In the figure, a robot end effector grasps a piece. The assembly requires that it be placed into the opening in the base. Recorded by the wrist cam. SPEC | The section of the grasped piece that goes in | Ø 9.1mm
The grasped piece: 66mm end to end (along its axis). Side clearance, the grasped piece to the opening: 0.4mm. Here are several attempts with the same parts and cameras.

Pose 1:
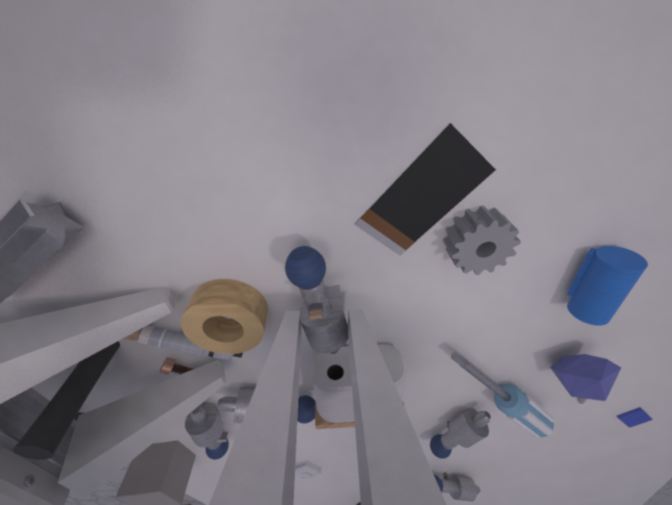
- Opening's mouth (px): (335, 372)

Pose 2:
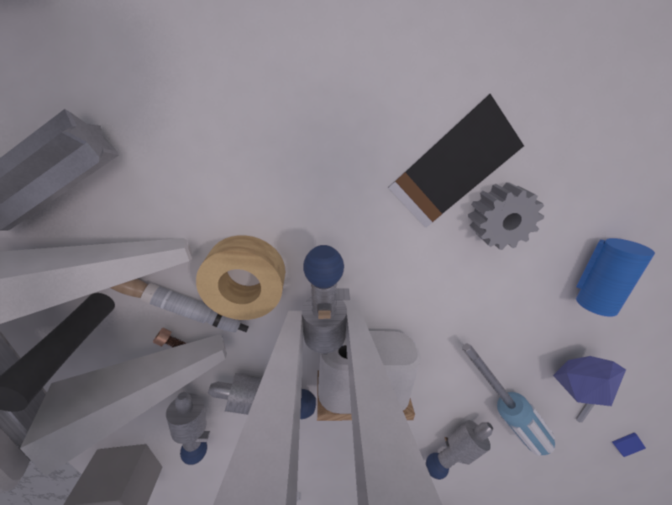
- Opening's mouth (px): (347, 351)
